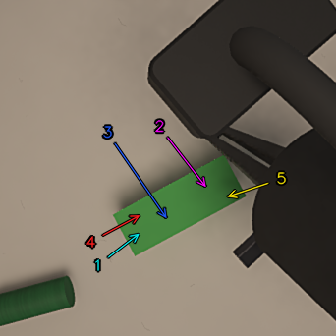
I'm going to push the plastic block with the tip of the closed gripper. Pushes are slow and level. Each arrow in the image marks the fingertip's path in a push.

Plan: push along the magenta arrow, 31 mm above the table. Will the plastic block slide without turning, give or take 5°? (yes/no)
no
